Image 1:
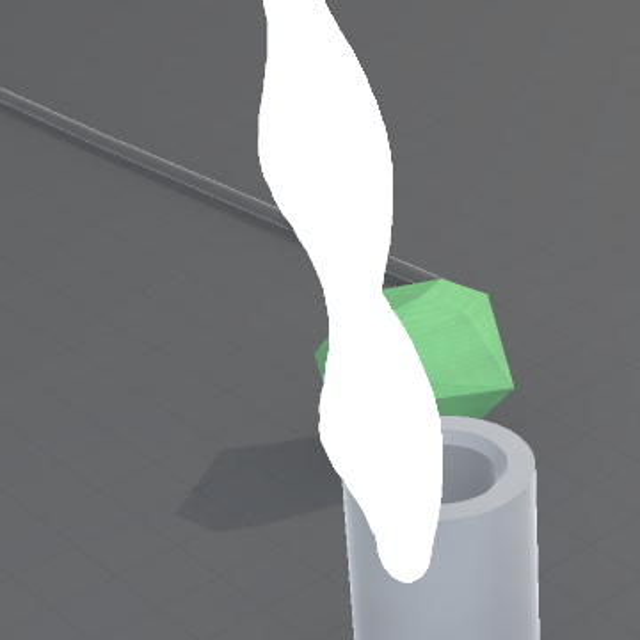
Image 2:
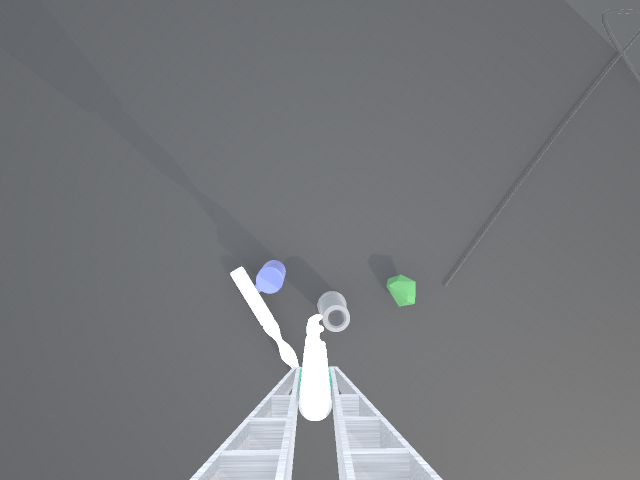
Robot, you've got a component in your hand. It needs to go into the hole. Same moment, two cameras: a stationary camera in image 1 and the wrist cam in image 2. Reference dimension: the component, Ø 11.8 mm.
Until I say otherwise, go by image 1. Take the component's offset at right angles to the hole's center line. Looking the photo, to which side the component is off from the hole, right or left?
Left
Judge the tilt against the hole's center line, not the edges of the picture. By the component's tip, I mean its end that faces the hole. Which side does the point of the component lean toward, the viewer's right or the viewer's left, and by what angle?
The viewer's right, 7°
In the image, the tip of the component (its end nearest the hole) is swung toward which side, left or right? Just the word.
right
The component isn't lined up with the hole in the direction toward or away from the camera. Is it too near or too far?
Too near
